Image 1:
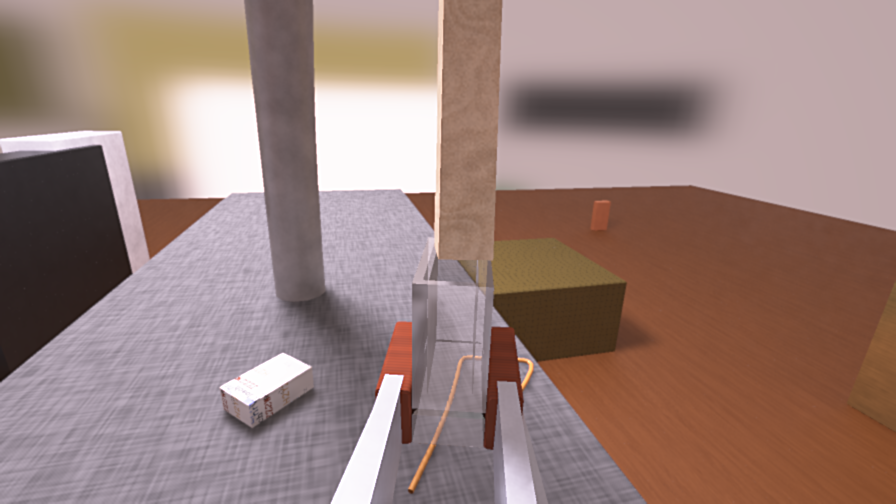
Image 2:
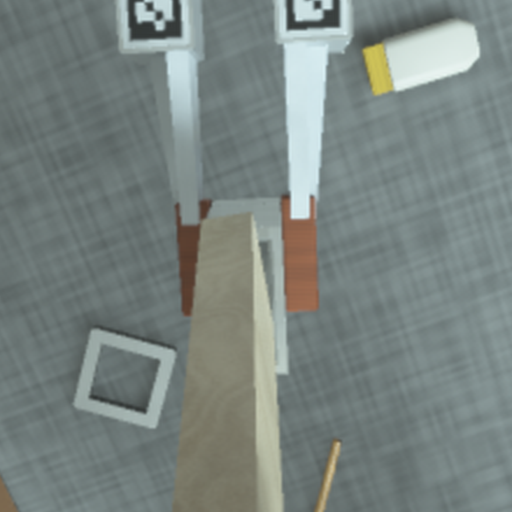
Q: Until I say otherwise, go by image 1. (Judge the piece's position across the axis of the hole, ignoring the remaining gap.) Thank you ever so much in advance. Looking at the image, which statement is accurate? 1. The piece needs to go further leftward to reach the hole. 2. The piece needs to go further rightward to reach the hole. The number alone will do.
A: 1
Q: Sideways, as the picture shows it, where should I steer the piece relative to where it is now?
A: Further left
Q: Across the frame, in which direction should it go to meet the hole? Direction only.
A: left
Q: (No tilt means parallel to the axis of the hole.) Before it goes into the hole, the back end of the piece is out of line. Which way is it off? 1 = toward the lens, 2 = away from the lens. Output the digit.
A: 2
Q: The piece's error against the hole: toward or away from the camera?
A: Toward
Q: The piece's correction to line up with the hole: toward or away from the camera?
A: Away
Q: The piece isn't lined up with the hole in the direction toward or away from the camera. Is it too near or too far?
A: Too near
